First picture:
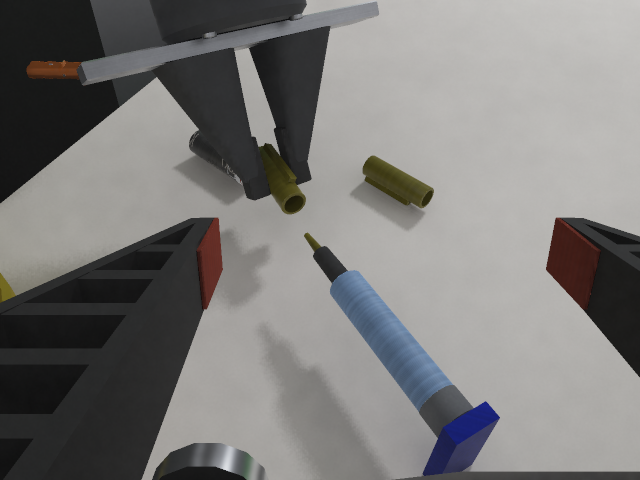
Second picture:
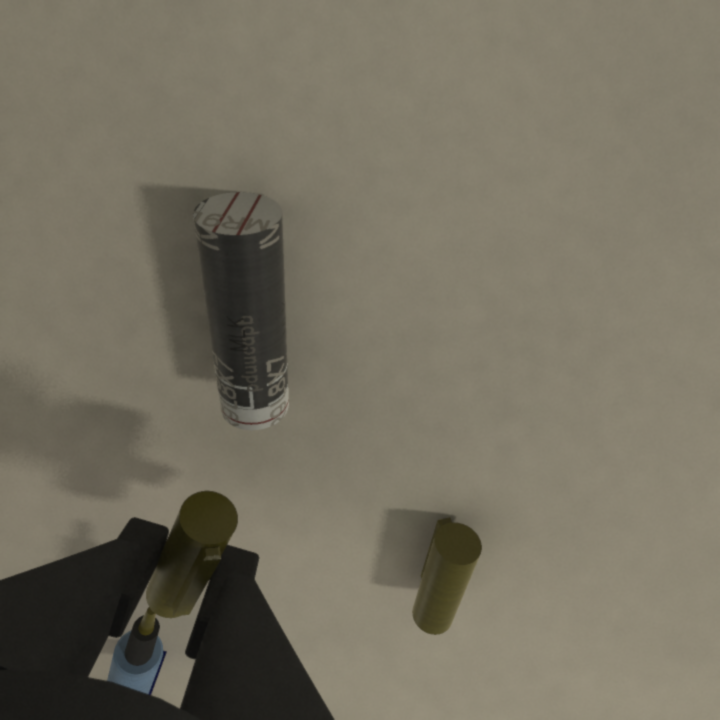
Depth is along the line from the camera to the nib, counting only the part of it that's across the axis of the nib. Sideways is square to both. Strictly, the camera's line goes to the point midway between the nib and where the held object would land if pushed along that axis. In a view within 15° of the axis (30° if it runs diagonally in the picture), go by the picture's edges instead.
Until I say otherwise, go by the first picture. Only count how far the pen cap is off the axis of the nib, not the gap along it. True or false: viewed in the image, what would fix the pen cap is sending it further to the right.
False

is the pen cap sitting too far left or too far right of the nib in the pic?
too far right

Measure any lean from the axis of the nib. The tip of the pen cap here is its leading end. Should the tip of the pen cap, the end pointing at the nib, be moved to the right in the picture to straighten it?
Yes

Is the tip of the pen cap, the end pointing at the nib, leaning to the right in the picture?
No

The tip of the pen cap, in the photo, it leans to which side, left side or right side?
left
